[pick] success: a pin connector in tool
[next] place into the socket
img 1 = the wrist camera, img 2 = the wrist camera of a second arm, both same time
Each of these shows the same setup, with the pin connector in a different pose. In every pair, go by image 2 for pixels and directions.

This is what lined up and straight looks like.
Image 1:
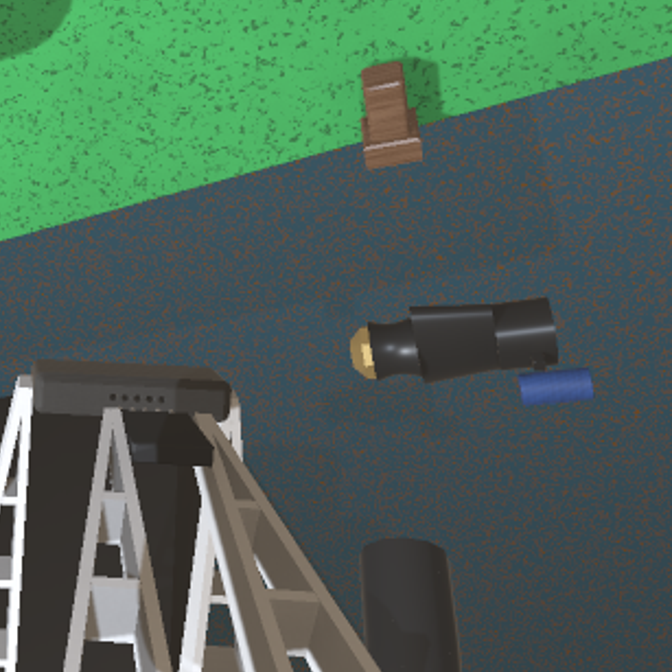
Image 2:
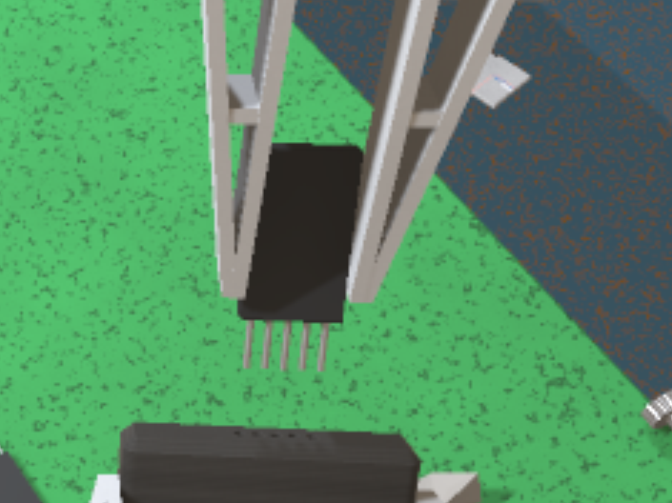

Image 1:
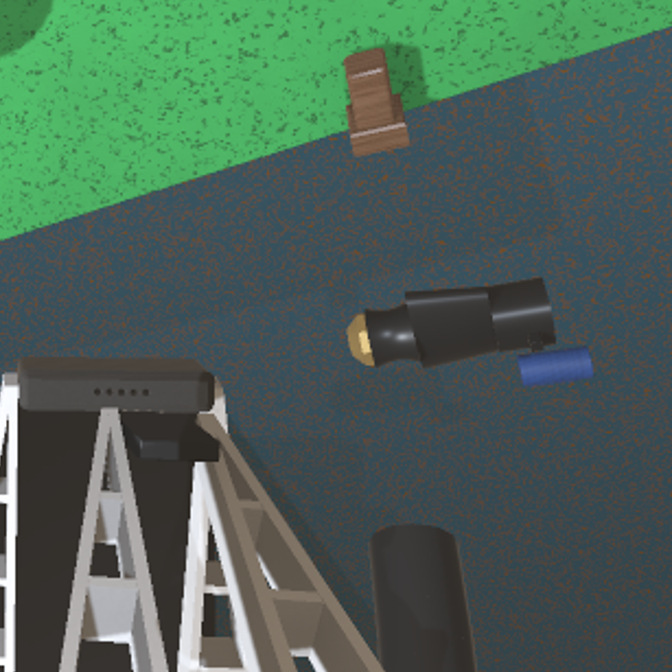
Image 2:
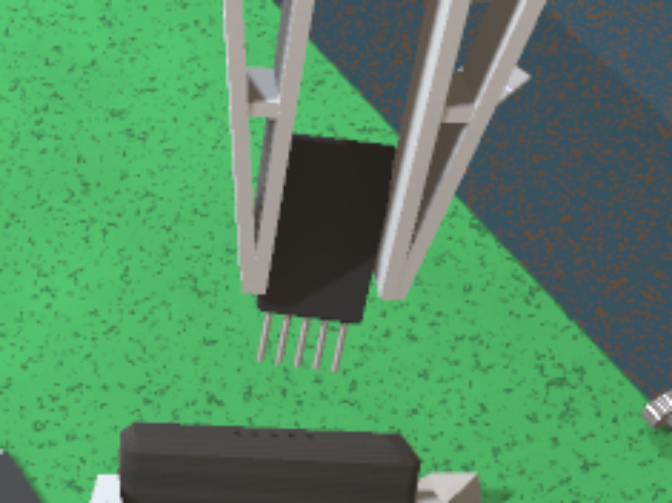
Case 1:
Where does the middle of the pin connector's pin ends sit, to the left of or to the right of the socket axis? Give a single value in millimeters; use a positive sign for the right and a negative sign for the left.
+1.8

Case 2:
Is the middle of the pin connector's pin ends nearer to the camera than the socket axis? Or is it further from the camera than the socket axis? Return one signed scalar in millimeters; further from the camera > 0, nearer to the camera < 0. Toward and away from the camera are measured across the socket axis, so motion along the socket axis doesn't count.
-1.2
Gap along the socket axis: 11.0 mm

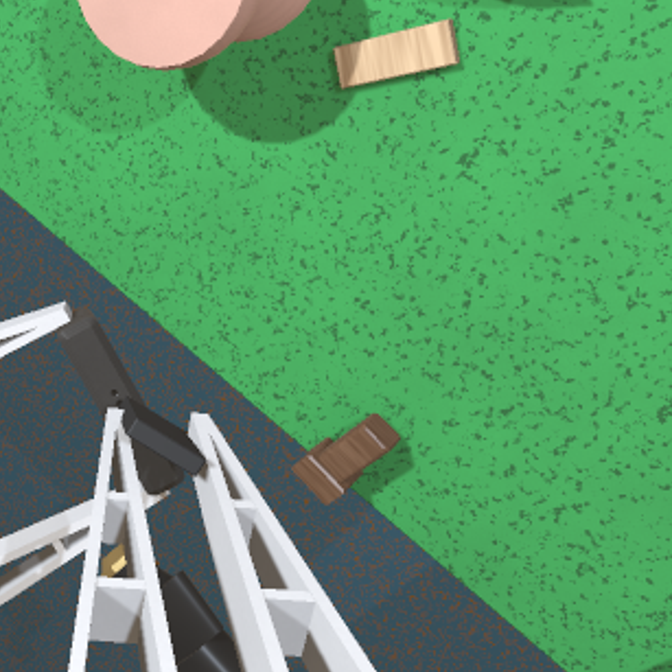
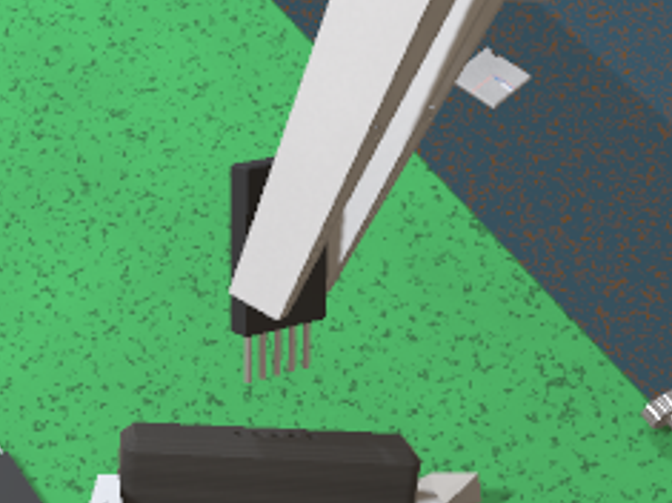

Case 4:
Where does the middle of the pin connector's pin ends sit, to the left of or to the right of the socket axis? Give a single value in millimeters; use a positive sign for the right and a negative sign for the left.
-0.8

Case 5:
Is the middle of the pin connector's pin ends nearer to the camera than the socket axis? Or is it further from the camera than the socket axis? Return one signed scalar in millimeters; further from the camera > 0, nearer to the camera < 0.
+3.7
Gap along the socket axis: 7.8 mm

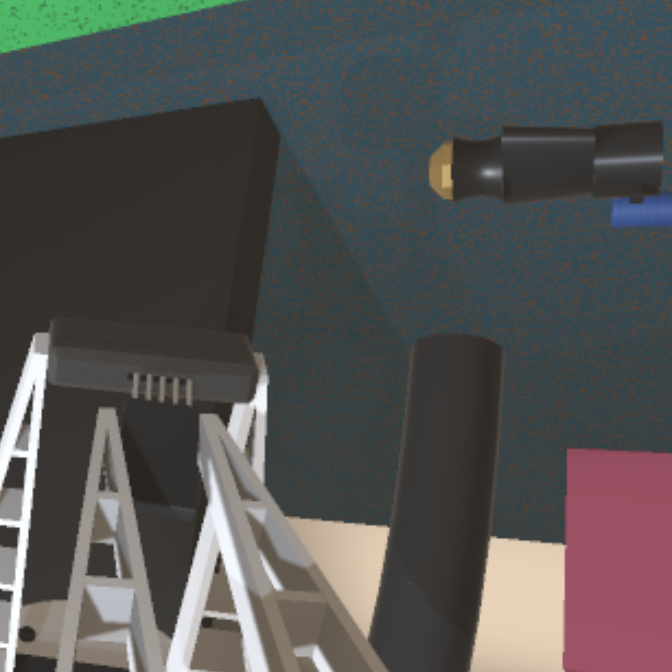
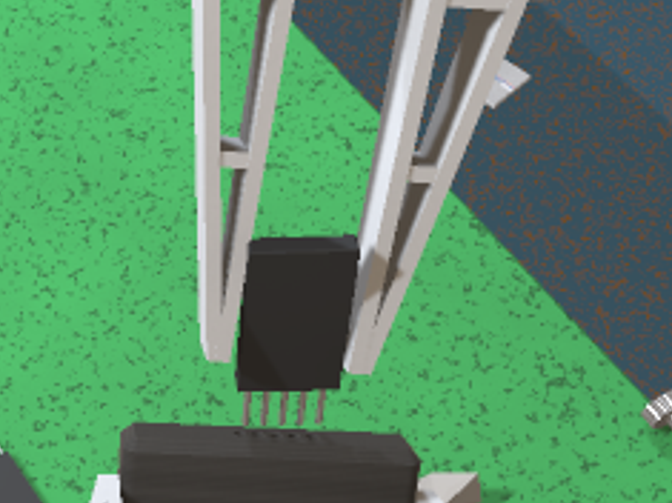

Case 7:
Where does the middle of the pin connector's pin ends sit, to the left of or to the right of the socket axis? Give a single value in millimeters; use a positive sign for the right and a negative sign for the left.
+0.6

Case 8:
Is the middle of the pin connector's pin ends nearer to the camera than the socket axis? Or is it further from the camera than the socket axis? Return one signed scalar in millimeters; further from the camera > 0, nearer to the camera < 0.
+1.3
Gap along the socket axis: 1.3 mm

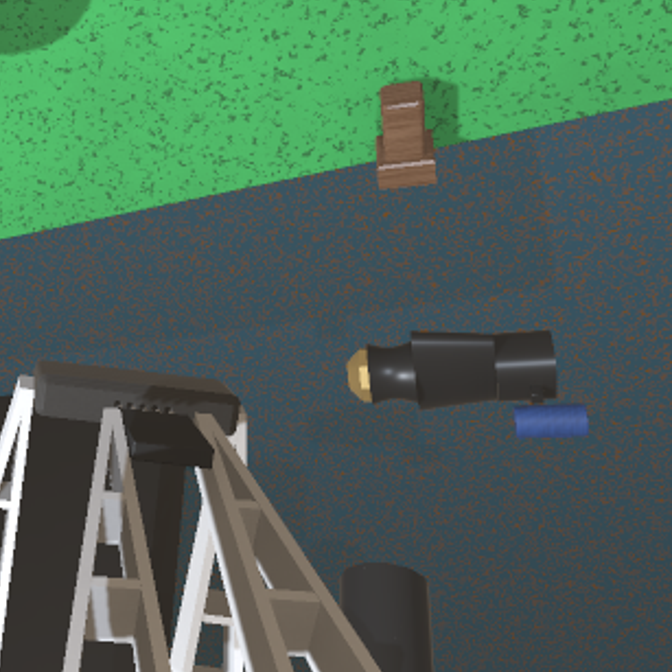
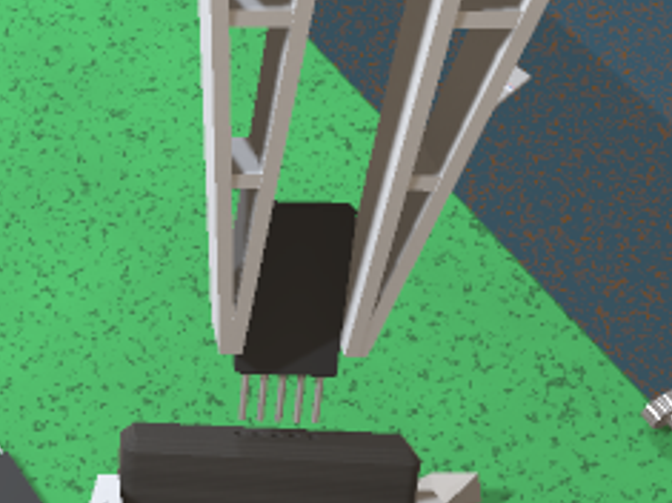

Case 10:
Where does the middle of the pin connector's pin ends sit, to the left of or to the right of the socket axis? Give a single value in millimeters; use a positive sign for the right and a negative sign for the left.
+0.1

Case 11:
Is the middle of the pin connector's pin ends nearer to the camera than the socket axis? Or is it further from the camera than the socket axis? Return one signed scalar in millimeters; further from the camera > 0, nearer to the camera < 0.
0.0
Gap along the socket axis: 2.2 mm
